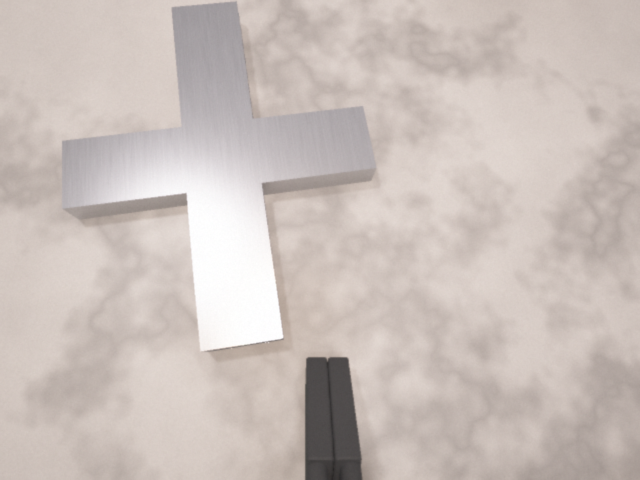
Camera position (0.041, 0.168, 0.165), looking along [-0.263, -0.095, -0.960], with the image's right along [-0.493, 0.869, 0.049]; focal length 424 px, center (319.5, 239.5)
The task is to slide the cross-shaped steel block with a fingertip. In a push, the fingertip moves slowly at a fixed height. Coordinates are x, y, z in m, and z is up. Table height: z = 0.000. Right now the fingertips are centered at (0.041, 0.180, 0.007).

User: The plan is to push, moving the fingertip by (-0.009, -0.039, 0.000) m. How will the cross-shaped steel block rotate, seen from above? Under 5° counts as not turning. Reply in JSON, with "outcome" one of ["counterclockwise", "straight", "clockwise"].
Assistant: {"outcome": "clockwise"}

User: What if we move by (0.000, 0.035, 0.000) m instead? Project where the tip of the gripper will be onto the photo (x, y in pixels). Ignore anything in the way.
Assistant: (413, 429)

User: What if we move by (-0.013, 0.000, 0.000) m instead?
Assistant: (343, 345)
